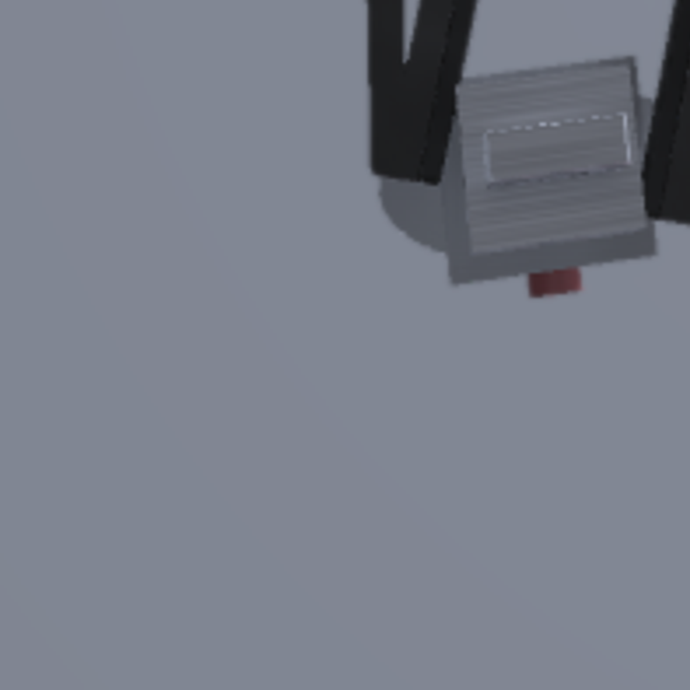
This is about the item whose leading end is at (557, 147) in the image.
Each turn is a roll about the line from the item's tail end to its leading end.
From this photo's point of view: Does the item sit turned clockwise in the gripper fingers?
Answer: no

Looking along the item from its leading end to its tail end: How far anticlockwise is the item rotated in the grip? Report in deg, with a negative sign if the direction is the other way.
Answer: 17

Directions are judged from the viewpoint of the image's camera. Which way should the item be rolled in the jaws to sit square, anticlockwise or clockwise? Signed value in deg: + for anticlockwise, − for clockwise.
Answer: -17

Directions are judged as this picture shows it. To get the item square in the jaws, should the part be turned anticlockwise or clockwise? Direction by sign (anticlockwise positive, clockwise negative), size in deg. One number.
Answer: -17
